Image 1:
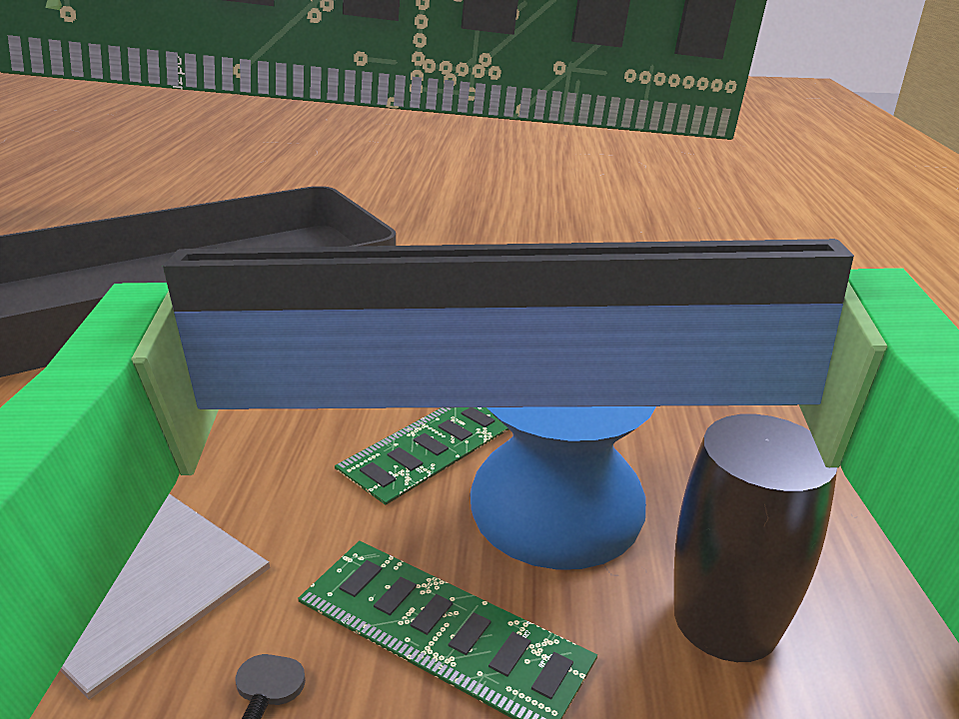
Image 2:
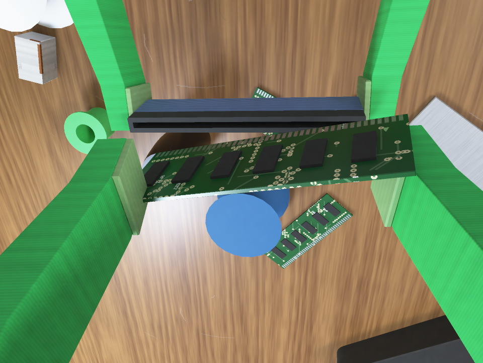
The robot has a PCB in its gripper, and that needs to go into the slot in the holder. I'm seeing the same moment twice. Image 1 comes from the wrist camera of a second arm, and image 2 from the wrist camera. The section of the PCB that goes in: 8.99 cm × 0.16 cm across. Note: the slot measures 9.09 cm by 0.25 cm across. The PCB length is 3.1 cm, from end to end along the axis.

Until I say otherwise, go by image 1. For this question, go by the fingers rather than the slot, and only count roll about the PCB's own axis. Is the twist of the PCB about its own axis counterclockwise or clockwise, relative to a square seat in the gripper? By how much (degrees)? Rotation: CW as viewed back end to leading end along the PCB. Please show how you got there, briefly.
Across its leading end, its midline runs from [23, 74] to [715, 137]
Square in the fingers, that would run from [63, 66] to [746, 152]
So it's rolled about 15° counterclockwise
Final answer: 15 deg counterclockwise

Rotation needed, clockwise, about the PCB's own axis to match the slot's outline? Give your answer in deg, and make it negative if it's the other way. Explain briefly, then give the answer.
Across its leading end, its midline runs from [23, 74] to [715, 137]
Matched to the slot, that would run from [59, 66] to [744, 151]
So it's rolled about 13° counterclockwise
Final answer: 13

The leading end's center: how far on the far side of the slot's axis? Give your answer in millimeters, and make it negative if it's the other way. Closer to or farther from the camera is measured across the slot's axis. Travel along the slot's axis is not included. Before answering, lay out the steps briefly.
Image 1: leading end at [405, 109], slot at [502, 252]
Image 2: leading end at [266, 137], slot at [241, 124]
Let g be the gap along the axis, d the offset away from image 1's camera, and s the offset to the right in image 1
s ≈ -11.9 mm
In image 1 it looks 17.8 mm out along the axis: 0.93 g + 0.37 d + 0.02 s = 17.8
In image 2 it looks 1.1 mm out along the axis: 0.39 g + 0.82 d + 0.41 s = 1.1
Solving: g = 20.3 mm, d = -2.4 mm
Final answer: -2.4

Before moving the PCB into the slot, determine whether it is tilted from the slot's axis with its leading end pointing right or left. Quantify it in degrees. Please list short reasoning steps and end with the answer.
Leading end at [405, 109]
10 mm back along its center line: [412, 22]
If it were straight, that would be at [399, 22]
The difference has a component of 12.3 px right
At about 8.46 px/mm, that's 12.3 / 8.46 = 1.5 mm
Its back end leans asin(1.5 / 10) = 9° that way, so its leading end points left
Final answer: 9 deg left

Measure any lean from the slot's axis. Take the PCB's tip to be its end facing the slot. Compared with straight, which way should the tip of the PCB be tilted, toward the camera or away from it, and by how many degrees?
Away from the camera, 5°
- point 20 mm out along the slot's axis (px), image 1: [500, 105]
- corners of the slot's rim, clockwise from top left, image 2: [135, 122], [356, 121], [355, 127], [136, 128]
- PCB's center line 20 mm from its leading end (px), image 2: [251, 169]
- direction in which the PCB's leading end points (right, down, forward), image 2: [0.27, -0.57, 0.78]
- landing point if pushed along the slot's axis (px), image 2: [270, 116]
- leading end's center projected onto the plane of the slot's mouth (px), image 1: [416, 263]

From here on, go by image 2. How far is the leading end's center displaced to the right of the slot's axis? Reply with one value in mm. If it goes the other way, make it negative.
10.1

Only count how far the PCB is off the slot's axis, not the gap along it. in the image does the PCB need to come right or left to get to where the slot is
left
